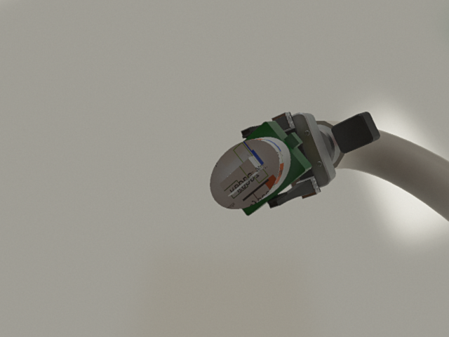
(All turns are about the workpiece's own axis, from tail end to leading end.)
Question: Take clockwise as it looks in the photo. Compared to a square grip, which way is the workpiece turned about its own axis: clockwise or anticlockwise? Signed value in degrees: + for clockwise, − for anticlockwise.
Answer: -18
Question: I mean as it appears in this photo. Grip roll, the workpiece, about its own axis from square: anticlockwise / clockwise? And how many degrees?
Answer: 18° anticlockwise
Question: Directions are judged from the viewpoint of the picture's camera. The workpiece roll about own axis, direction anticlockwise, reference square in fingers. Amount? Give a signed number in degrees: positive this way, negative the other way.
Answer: 18
